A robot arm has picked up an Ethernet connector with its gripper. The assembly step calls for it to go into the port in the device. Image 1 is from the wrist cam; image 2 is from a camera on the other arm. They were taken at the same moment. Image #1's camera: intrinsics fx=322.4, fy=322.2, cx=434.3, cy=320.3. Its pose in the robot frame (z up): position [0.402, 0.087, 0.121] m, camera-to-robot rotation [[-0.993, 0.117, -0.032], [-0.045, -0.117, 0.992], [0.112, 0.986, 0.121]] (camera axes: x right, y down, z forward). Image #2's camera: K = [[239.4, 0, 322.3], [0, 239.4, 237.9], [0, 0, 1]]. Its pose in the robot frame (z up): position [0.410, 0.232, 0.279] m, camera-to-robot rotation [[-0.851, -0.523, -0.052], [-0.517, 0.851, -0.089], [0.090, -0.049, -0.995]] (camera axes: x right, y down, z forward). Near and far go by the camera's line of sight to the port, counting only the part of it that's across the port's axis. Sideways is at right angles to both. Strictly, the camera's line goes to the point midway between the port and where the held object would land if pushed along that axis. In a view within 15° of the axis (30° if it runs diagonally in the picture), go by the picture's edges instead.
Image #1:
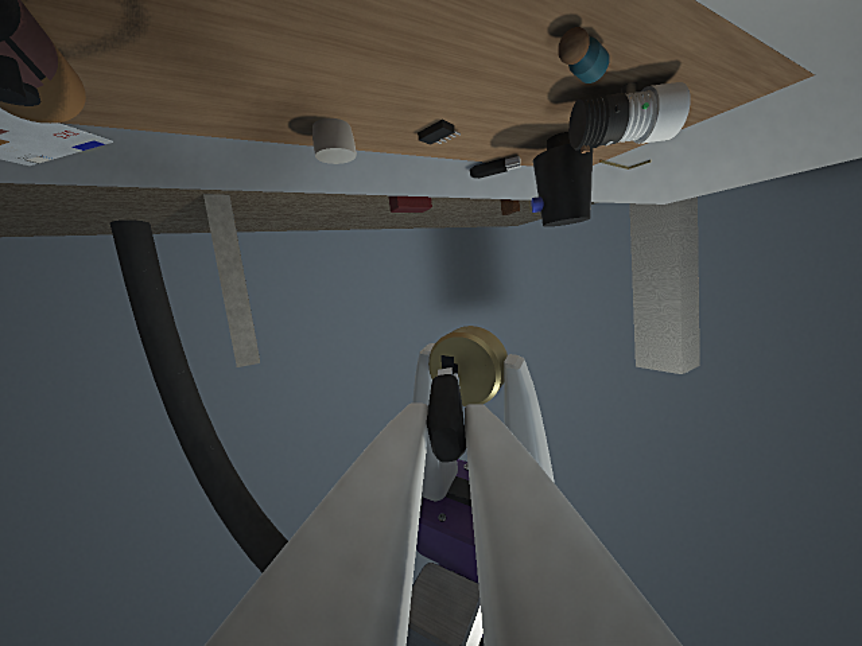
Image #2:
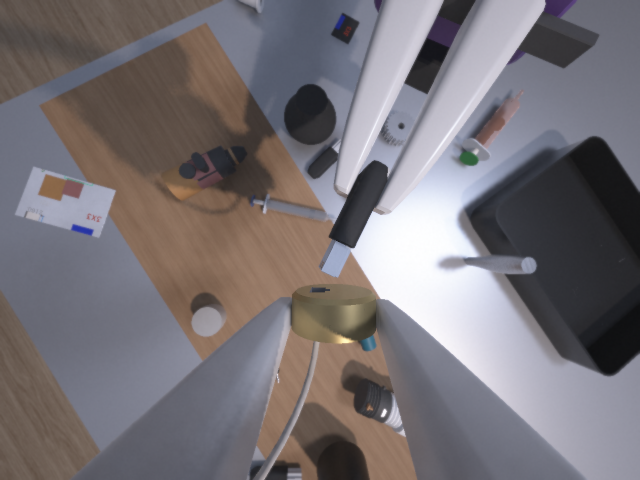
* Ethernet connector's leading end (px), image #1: [446, 379]
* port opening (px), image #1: [447, 367]
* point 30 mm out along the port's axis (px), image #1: [416, 390]
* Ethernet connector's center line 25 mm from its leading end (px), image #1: [446, 403]
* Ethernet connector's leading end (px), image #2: [326, 272]
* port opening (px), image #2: [318, 289]
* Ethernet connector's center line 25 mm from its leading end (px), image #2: [349, 223]
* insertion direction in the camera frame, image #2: [-0.01, 1.00, -0.01]
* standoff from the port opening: 8.8 mm
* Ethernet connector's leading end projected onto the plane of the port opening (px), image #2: [325, 291]
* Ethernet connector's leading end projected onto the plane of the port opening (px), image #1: [454, 373]

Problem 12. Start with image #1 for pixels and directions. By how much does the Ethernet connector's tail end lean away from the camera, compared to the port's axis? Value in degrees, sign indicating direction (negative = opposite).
-20

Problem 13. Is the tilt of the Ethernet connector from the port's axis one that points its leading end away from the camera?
yes

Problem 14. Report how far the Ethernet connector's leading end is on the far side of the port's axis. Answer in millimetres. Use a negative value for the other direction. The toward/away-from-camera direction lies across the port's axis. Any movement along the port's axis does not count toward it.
-1.0

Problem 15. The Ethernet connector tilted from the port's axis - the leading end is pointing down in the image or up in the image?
up

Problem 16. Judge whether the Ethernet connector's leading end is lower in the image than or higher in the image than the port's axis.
lower

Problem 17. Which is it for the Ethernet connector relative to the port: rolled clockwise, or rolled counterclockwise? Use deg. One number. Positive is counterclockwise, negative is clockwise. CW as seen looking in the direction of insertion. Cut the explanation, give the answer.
11

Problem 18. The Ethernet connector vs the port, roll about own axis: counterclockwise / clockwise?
counterclockwise

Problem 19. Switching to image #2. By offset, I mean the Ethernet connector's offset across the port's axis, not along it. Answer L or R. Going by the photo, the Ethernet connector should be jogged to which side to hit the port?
L

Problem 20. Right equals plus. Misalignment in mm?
3.7 mm
